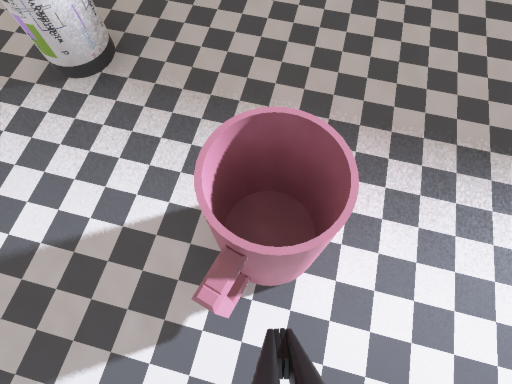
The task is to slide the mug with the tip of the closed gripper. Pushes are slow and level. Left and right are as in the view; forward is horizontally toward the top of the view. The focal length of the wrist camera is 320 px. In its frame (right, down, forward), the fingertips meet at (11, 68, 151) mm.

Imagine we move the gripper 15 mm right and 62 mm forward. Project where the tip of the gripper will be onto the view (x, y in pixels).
(304, 213)

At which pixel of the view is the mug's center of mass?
(266, 223)

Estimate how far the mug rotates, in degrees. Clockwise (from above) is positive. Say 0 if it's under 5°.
-28

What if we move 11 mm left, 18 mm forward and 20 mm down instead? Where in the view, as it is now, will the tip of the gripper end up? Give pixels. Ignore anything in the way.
(256, 300)

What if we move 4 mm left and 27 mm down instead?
(269, 335)

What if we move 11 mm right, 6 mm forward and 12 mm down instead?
(298, 323)

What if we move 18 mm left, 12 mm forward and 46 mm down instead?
(245, 313)
